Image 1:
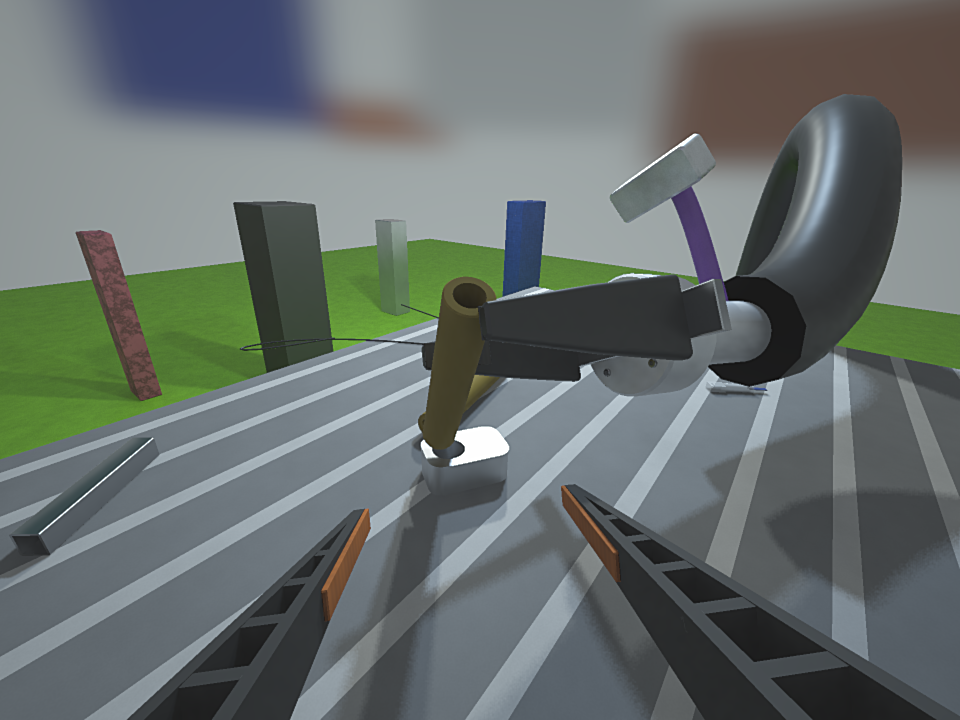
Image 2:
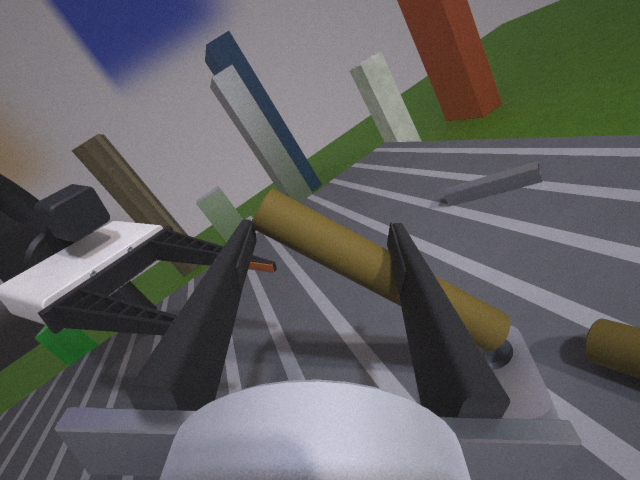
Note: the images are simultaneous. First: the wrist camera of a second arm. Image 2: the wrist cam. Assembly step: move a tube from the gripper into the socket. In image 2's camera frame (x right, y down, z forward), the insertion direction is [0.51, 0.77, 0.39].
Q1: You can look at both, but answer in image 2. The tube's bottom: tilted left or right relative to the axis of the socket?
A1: Right
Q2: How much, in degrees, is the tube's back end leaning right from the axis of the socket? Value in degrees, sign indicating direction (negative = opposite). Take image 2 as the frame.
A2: -33
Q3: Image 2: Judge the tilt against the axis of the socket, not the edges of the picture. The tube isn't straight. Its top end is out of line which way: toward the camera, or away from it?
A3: away
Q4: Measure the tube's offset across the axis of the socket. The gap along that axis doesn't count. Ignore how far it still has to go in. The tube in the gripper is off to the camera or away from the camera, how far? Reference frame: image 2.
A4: Away from the camera, 4.1 mm.
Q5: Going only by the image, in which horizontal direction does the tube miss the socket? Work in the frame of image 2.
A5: Rightward
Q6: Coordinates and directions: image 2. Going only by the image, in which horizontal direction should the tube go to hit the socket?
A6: Leftward
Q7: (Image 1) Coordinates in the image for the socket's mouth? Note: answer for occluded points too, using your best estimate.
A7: [448, 448]
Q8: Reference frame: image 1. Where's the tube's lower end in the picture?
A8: [439, 433]
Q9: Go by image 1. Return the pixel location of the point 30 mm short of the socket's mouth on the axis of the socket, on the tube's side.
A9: [448, 409]
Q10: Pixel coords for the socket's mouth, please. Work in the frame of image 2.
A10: [489, 352]
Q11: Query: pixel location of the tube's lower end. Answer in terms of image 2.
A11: [494, 331]
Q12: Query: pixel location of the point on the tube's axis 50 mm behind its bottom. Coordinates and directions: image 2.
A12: [410, 286]
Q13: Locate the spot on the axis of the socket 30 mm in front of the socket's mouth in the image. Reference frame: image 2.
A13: [469, 311]
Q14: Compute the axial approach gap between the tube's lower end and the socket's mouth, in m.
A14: 0.0087 m
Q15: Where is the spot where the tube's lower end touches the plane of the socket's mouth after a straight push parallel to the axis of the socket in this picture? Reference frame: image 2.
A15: [499, 342]
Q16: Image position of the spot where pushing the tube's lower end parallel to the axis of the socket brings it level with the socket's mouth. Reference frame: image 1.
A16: [439, 445]
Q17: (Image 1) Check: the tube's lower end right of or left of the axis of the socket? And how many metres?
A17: Left, 0.0061 m
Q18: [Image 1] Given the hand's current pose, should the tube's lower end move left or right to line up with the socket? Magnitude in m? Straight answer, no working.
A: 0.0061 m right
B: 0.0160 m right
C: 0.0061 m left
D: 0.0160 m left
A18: A
